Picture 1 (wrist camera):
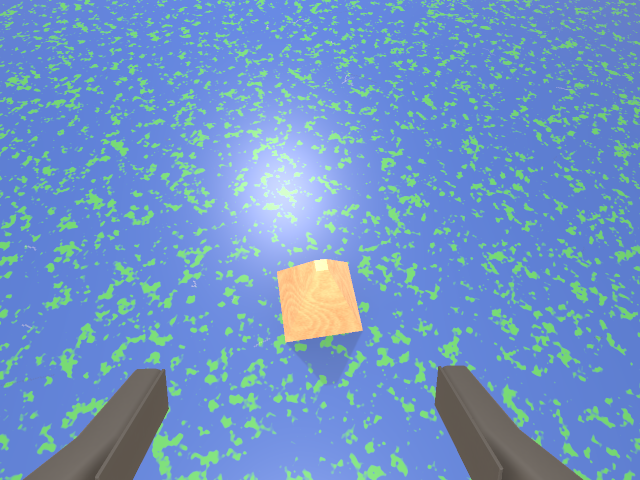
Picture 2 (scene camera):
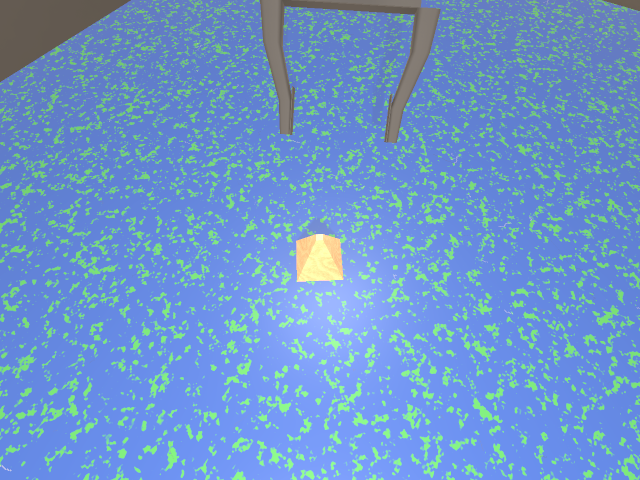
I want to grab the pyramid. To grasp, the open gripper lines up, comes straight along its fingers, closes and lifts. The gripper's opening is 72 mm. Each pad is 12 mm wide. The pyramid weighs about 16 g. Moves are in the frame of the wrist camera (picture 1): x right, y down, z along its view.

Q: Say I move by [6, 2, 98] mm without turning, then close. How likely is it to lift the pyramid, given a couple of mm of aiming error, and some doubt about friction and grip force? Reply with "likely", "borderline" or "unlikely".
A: borderline

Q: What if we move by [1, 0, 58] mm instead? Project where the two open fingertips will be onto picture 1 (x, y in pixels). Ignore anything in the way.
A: [225, 335] and [398, 334]

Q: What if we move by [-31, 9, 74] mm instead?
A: [161, 346] and [320, 345]

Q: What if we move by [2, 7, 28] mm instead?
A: [206, 377] and [419, 375]
